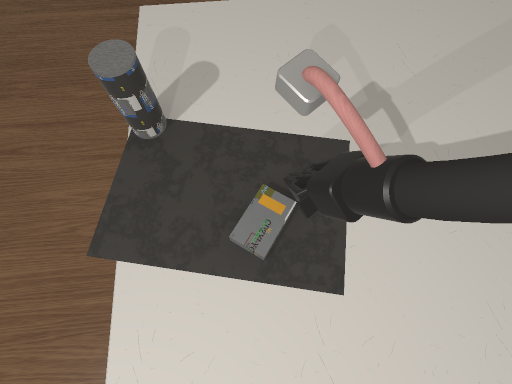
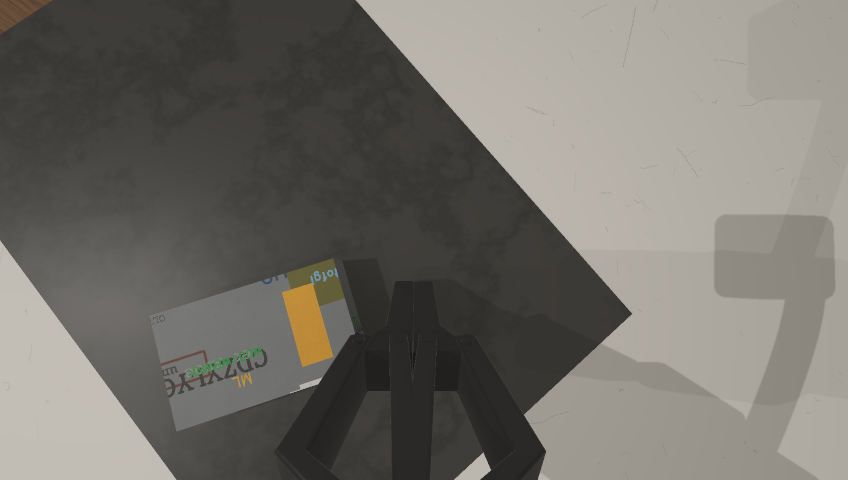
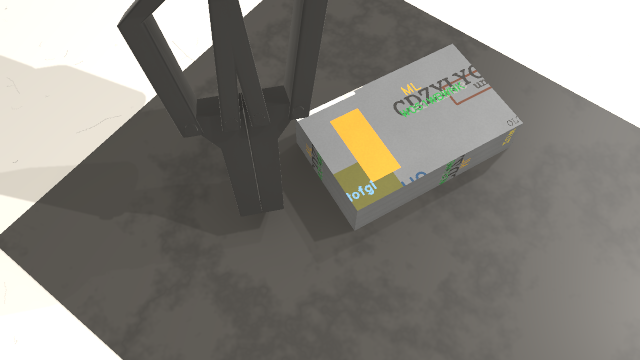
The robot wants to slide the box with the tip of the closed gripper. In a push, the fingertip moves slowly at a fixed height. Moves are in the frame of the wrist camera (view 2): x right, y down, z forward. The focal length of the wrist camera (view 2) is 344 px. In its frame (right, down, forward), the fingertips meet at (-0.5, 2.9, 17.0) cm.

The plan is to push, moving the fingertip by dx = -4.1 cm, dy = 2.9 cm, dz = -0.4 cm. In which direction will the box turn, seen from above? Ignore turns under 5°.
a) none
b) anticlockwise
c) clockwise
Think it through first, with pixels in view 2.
The push goes from (413, 299) to (328, 360).
In view 2, it goes mostly left.
The center of mass is at (267, 338).
The push's line passes below the center of mass.
Pushing left, below the center of mass, turns it clockwise.
Answer: c

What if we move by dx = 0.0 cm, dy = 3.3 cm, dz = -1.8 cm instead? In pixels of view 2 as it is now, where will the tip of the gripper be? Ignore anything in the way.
(412, 381)

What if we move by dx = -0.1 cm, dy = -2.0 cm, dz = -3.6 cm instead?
(407, 263)
